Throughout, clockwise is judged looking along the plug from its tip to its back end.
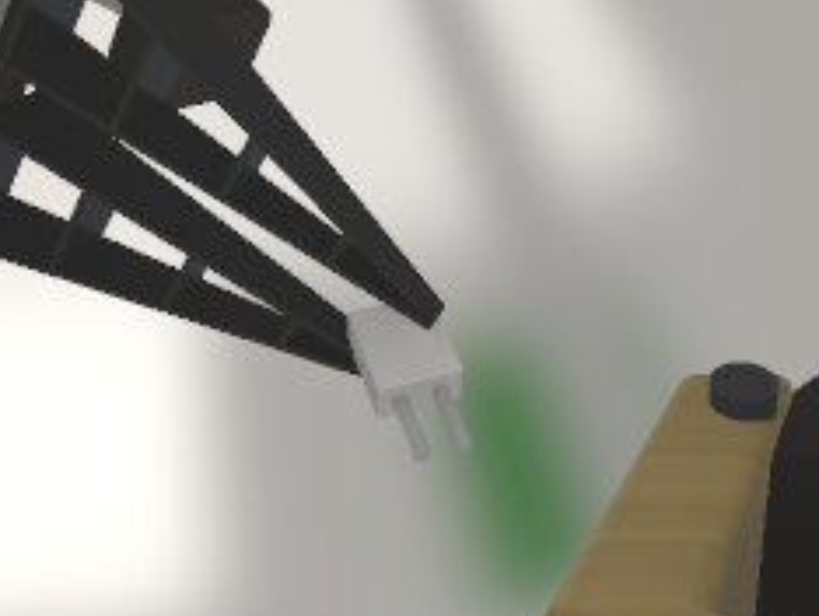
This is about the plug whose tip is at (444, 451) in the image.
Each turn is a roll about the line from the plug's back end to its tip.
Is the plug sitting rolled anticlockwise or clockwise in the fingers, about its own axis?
anticlockwise
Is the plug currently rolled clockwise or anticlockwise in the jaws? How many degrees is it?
anticlockwise, 26 degrees
